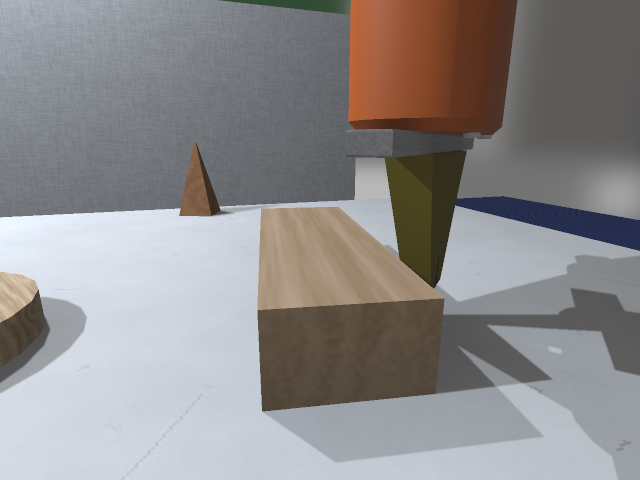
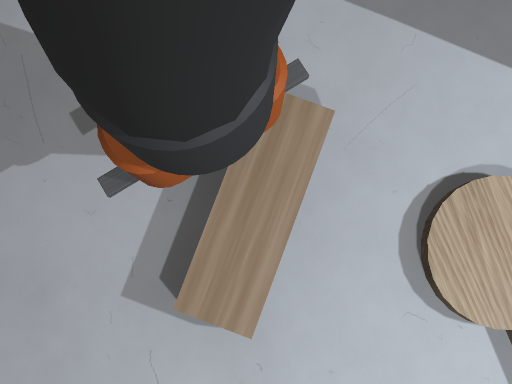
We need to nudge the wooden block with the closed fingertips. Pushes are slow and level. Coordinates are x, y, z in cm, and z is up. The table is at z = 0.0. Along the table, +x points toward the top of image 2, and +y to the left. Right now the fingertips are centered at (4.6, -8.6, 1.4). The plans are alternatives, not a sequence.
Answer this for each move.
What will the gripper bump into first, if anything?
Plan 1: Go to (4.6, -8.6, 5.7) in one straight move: Nothing
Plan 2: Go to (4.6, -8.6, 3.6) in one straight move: Nothing
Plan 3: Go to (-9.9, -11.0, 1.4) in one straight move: The wooden block
